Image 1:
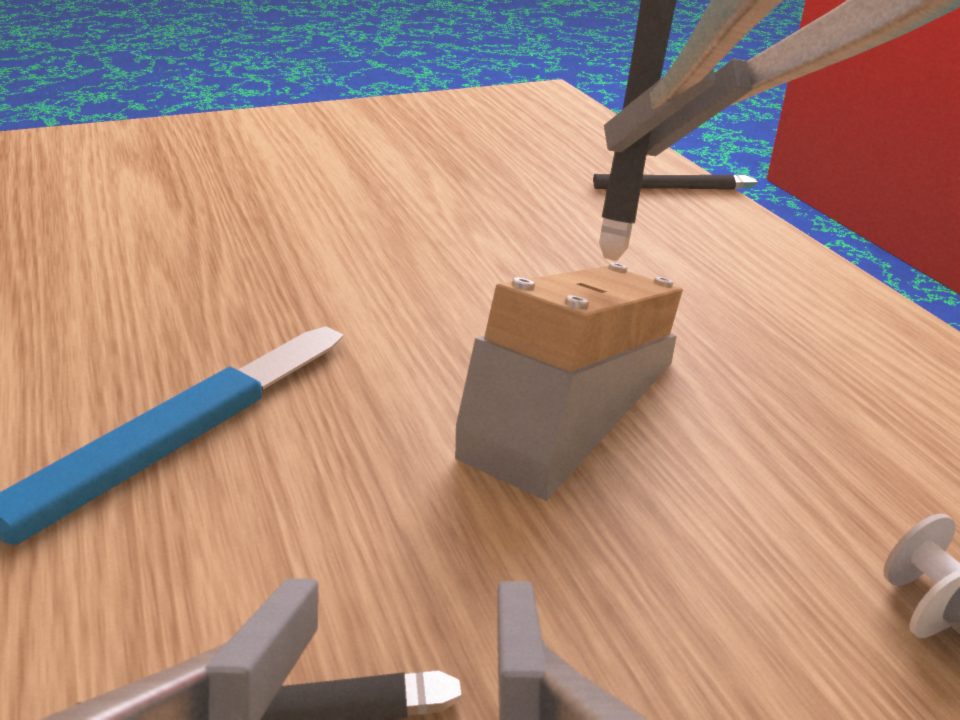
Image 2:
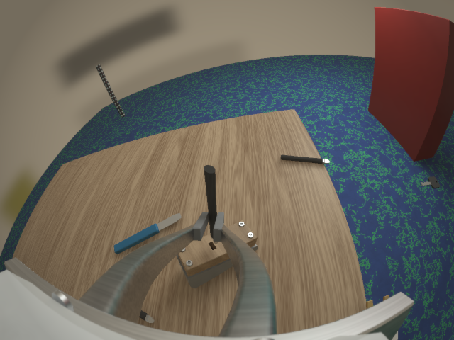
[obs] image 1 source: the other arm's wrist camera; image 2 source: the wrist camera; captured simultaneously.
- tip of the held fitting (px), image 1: (610, 259)
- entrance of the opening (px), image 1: (591, 287)
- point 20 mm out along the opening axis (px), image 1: (608, 222)
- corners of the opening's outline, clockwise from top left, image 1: (574, 284), (581, 282), (608, 291), (602, 293)
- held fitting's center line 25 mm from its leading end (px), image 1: (626, 174)
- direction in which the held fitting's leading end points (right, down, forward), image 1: [-0.14, 0.95, 0.29]
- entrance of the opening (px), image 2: (212, 245)
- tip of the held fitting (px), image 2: (215, 242)
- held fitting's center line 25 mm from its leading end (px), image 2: (213, 225)
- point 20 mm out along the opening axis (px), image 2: (212, 234)
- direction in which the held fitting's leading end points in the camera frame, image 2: [0.00, 0.84, 0.54]
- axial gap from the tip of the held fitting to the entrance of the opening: 9.7 mm
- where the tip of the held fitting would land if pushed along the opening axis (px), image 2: (215, 247)
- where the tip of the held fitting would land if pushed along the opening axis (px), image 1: (602, 290)
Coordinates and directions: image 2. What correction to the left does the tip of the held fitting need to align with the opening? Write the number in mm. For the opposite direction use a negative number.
+2.7
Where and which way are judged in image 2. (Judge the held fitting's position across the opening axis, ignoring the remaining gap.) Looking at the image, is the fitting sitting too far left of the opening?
No
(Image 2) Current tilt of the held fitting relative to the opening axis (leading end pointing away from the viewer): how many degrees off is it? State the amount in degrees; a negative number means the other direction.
-3
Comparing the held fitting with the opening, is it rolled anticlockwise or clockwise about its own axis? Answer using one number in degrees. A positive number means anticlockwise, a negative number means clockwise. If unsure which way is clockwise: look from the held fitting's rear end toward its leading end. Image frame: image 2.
-3
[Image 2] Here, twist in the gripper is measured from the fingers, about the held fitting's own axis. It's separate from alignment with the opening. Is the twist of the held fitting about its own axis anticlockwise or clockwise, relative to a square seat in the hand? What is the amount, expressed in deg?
29 degrees anticlockwise
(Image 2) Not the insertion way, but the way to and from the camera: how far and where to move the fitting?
2.2 mm farther from the camera
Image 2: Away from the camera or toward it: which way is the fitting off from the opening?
toward
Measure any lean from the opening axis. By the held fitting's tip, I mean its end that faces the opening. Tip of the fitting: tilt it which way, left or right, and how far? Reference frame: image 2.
3° to the left
